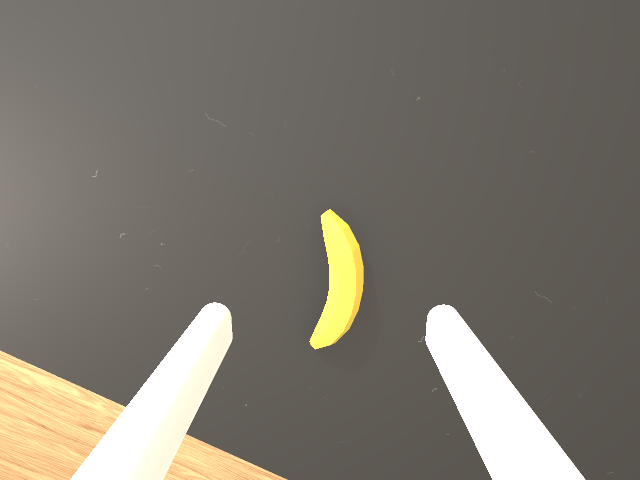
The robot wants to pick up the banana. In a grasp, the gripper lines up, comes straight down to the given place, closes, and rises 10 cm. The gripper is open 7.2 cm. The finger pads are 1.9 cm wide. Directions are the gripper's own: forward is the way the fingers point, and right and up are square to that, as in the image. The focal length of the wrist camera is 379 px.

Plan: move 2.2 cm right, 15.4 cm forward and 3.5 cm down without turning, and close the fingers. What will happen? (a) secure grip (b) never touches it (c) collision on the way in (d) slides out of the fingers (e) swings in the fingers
a

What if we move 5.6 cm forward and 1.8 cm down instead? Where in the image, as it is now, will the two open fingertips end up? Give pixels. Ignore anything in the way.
(260, 307) and (397, 308)

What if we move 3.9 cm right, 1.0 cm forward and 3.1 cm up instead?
(335, 238) and (528, 239)
